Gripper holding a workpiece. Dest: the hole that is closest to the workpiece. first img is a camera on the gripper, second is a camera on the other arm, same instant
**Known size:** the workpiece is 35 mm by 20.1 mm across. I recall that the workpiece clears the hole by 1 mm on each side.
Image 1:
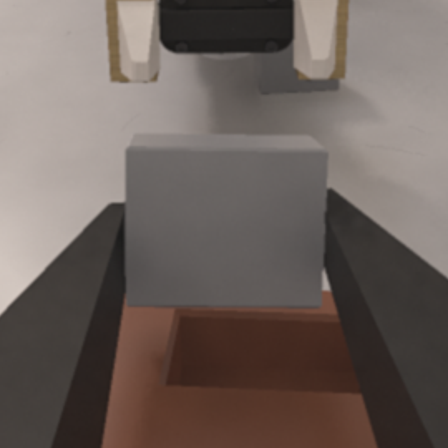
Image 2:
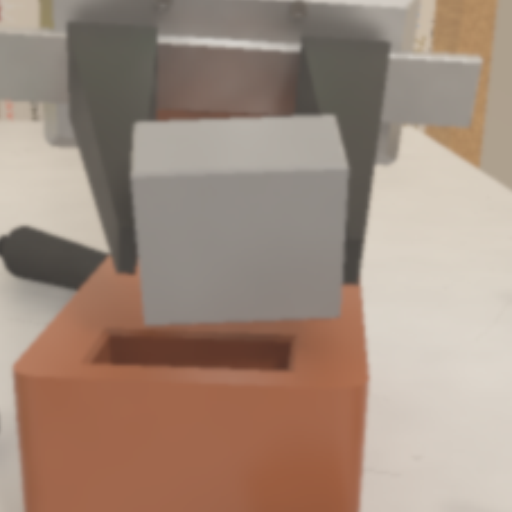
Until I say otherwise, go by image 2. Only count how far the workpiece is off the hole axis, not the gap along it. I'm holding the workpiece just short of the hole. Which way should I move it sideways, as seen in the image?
Left.
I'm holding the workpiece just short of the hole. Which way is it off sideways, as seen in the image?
Right.
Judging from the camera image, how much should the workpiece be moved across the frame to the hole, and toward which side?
8.7 mm toward the left
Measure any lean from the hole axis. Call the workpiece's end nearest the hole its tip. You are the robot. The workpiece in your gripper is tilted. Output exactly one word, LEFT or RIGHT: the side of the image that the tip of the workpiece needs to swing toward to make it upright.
LEFT
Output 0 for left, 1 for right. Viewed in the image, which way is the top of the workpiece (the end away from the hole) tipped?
0
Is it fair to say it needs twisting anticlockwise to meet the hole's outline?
No
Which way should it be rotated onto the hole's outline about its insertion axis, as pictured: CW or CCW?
CW
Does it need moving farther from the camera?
Yes.
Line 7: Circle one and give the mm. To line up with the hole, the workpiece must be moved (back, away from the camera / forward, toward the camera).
Back, away from the camera, 2.8 mm
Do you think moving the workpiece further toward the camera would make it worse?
Yes
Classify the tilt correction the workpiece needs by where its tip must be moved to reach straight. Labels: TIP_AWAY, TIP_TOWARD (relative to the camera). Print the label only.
TIP_TOWARD
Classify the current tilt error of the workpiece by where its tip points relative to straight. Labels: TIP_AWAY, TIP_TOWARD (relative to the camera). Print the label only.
TIP_AWAY
